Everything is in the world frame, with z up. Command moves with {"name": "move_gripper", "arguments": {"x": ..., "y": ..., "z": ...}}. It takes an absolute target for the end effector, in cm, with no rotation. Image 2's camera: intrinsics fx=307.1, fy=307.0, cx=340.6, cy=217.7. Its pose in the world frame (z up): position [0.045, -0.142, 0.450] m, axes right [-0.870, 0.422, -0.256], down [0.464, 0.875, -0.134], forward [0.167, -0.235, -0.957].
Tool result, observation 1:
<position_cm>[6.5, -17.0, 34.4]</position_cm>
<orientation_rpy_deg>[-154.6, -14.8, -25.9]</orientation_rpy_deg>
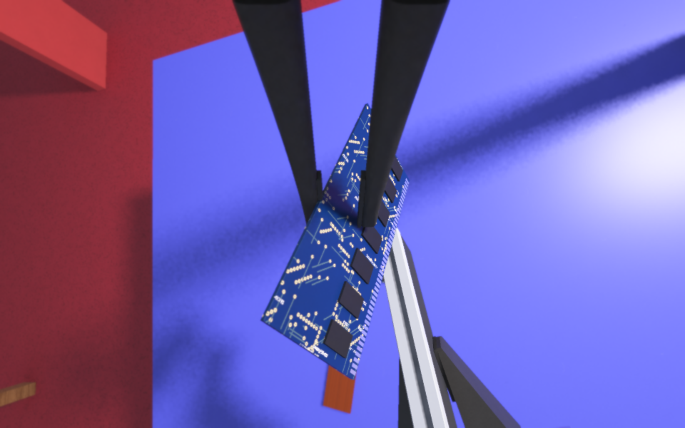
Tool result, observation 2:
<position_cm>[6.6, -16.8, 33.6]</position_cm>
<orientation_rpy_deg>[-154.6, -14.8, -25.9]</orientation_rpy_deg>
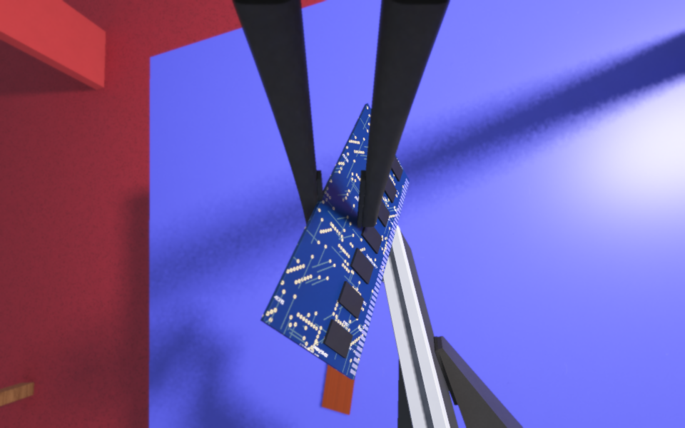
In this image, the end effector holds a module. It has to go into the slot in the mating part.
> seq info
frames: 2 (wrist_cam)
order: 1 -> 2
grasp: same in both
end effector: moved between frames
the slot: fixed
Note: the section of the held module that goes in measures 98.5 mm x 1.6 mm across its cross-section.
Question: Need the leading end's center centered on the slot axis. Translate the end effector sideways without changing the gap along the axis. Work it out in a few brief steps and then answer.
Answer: Now at [6.6, -16.8, 33.6]
Move by [0.6, 2.6, 1.1]
x: 6.6 + 0.6 = 7.2
y: -16.8 + 2.6 = -14.2
z: 33.6 + 1.1 = 34.7
Answer: {"name": "move_gripper", "arguments": {"x": 7.2, "y": -14.2, "z": 34.7}}
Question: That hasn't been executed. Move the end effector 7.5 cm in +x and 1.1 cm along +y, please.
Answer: {"name": "move_gripper", "arguments": {"x": 14.1, "y": -15.7, "z": 33.6}}
